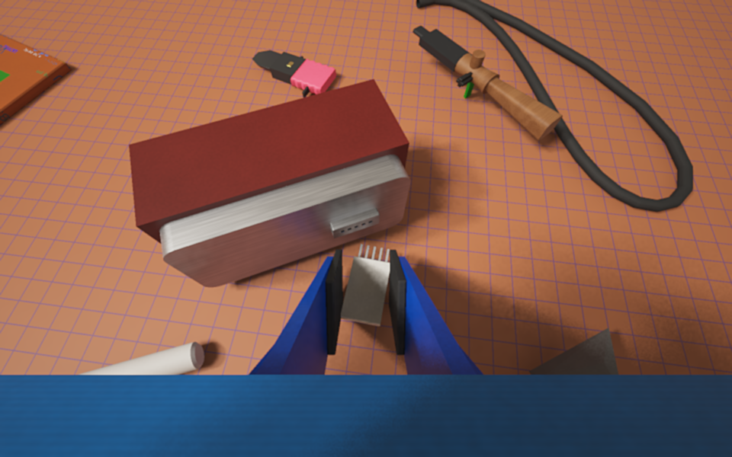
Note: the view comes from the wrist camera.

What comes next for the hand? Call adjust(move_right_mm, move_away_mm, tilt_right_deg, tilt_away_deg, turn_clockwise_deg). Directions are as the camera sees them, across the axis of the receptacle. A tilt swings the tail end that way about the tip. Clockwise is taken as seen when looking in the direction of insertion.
adjust(-3.3, -14.6, 32, 6, 0)
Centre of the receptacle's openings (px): (356, 226)
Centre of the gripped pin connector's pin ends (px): (375, 247)
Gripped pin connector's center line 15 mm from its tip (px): (367, 285)
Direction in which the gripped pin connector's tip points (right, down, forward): [0.19, -0.88, 0.43]
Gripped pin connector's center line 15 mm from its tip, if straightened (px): (390, 283)
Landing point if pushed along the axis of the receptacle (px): (371, 238)
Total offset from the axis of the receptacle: 15.0 mm
